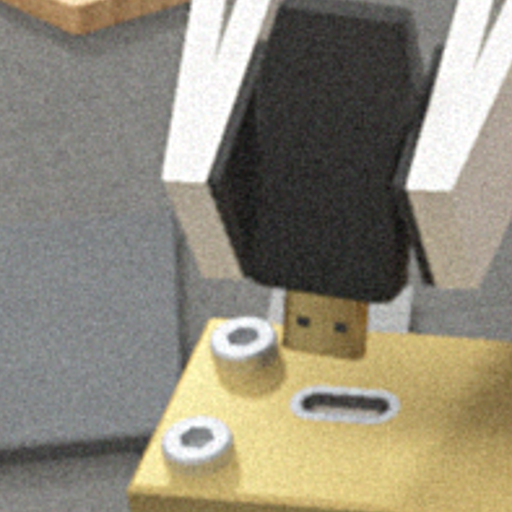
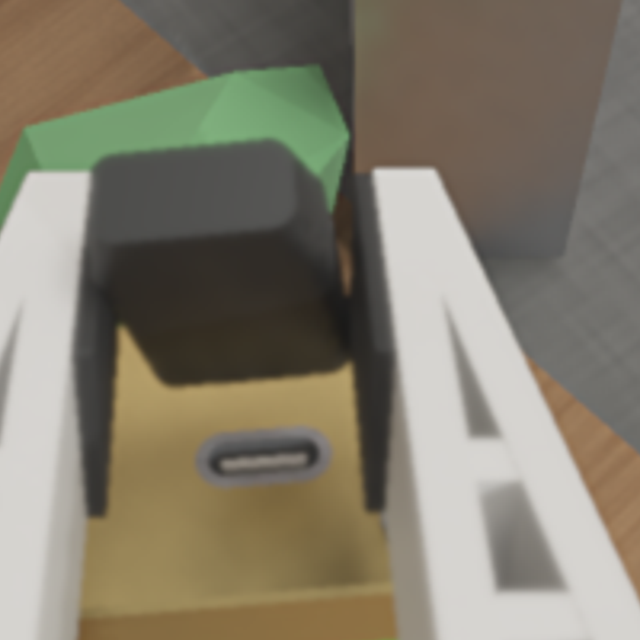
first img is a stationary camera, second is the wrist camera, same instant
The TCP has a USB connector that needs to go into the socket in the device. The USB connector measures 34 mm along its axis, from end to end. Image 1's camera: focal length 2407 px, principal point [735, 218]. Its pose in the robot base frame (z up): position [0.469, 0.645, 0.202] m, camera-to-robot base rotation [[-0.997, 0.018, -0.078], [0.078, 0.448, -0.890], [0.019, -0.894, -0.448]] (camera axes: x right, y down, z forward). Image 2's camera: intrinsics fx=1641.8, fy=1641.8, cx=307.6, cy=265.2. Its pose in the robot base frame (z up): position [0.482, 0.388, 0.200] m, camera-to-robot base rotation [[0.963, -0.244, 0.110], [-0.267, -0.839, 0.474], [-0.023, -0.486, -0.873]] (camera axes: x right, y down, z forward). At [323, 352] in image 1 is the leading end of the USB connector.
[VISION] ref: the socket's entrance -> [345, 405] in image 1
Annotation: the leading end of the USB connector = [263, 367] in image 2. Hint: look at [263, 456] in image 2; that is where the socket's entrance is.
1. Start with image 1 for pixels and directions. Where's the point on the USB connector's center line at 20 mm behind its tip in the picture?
[336, 154]
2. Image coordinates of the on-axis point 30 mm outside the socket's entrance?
[314, 152]
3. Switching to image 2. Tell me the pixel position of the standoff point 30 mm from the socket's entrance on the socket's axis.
[237, 216]
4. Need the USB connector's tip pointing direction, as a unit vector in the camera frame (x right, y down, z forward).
[0.10, 0.35, 0.93]
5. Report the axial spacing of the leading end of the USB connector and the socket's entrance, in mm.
8.7
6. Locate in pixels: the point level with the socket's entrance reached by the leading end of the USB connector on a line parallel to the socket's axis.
[269, 428]
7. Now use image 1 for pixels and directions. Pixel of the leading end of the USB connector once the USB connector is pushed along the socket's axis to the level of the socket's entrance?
[332, 421]
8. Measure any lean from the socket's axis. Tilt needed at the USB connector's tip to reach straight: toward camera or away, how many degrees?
Away, 15°
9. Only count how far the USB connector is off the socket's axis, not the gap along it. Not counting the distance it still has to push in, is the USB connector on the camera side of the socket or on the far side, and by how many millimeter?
On the camera side, 2.3 mm.
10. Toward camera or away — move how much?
2.3 mm away from the camera.
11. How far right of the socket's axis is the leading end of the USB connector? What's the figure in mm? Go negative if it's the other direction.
-1.4
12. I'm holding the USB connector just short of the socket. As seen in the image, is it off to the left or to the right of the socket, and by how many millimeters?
To the left, 1.4 mm
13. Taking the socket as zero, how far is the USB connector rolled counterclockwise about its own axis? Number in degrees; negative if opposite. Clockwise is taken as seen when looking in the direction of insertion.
-2
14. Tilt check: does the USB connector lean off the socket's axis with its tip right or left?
left
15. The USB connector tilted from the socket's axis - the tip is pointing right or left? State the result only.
left
